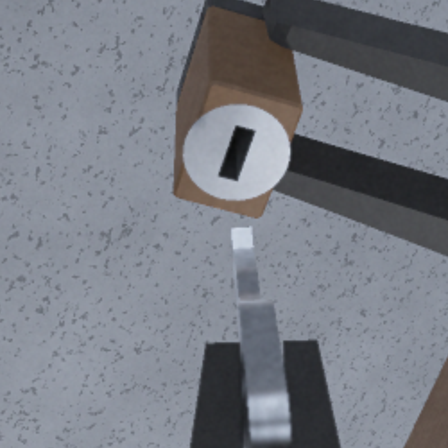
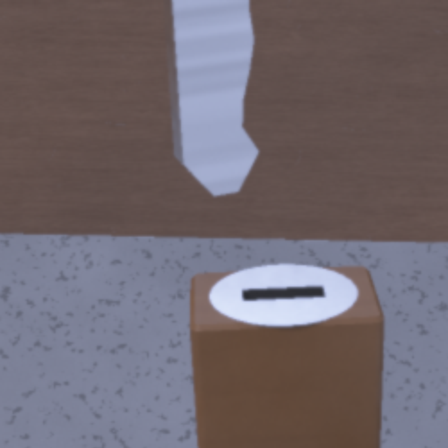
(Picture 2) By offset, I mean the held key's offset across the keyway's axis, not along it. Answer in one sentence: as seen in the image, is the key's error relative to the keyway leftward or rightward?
Its error is leftward.

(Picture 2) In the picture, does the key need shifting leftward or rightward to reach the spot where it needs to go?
It needs shifting rightward.

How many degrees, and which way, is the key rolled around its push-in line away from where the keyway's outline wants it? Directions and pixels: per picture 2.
20° counterclockwise.

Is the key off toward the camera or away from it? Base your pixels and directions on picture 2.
toward

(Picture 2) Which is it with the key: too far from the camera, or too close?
Too close to the camera, 1.9 mm.

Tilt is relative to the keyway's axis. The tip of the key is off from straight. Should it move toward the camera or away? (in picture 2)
toward

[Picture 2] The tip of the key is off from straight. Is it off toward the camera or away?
away

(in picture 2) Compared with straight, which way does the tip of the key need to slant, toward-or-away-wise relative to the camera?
Toward the camera
